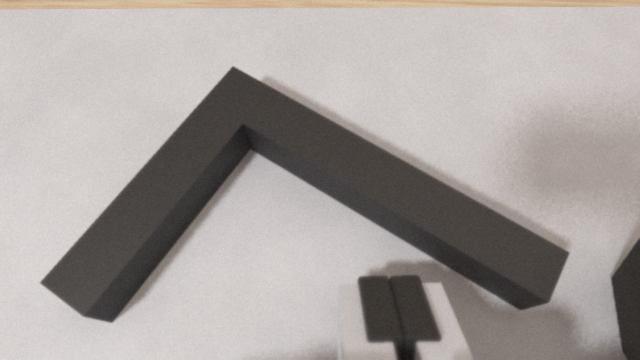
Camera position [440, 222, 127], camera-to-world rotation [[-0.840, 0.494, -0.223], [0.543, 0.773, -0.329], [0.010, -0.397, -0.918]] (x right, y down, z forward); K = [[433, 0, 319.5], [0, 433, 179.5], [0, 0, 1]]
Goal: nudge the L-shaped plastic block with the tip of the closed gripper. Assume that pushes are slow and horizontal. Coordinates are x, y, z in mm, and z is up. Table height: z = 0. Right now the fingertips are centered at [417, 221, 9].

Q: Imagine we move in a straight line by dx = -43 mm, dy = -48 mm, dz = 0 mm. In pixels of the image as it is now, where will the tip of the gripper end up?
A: [406, 104]

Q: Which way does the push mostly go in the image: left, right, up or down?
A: up

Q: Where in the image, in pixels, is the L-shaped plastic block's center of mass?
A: [293, 191]

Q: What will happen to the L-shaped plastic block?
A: It slides, and turns counterclockwise by about 40° (seen from above).
